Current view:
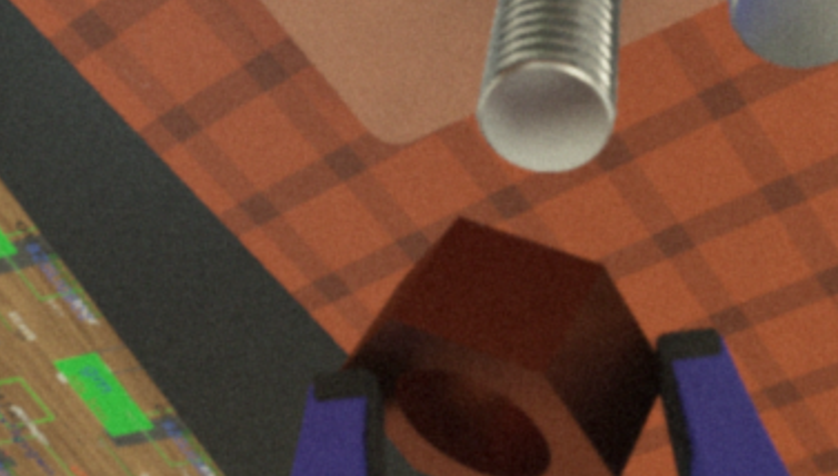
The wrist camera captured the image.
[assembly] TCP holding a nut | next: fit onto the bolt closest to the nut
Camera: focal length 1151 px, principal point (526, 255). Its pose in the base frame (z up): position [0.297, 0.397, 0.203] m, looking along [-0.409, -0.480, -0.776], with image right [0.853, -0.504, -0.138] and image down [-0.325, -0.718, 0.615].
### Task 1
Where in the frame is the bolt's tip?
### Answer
(545, 121)
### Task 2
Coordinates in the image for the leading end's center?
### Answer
(531, 322)
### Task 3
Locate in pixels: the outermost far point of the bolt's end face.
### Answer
(539, 171)
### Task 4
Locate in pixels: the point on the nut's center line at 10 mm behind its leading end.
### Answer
(497, 382)
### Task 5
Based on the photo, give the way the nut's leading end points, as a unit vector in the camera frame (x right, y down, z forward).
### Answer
[0.42, -0.69, 0.59]
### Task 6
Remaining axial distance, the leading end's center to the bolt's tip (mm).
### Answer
30.7 mm
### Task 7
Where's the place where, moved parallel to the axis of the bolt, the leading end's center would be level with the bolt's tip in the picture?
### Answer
(549, 169)
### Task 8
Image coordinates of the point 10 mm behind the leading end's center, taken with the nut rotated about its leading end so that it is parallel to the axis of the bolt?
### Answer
(525, 383)
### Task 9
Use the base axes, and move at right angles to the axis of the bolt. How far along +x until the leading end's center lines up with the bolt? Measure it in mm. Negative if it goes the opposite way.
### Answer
3.8
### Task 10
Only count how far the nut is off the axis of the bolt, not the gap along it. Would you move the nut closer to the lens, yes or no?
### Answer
Yes
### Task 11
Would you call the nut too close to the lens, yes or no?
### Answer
No
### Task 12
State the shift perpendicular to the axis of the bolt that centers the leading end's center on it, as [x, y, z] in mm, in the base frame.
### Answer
[3.8, 7.7, 0.8]
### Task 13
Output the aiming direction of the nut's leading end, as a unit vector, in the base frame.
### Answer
[0.34, 0.00, -0.94]
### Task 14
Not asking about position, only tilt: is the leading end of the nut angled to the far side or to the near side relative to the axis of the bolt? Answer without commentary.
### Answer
near side
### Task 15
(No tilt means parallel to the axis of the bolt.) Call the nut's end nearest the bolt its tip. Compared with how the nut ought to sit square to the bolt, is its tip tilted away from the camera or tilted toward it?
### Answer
Toward it
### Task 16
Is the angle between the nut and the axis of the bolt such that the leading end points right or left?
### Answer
right
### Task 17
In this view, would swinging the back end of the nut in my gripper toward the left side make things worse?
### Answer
Yes
